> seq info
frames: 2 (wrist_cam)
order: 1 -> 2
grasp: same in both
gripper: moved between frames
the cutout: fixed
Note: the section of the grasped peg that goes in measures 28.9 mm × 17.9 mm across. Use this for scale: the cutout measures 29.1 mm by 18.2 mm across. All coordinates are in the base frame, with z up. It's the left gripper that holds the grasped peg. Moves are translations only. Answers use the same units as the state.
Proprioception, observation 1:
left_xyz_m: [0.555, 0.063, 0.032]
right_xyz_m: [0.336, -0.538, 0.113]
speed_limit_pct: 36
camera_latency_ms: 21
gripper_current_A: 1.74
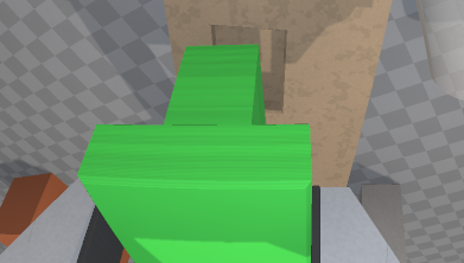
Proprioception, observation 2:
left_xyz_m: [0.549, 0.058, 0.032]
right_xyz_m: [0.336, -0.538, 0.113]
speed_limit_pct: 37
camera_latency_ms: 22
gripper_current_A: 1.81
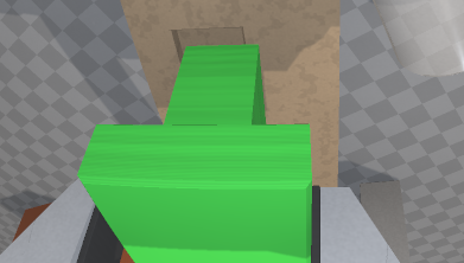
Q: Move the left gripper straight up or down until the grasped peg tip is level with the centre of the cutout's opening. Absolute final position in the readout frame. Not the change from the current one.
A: [0.549, 0.058, 0.029]
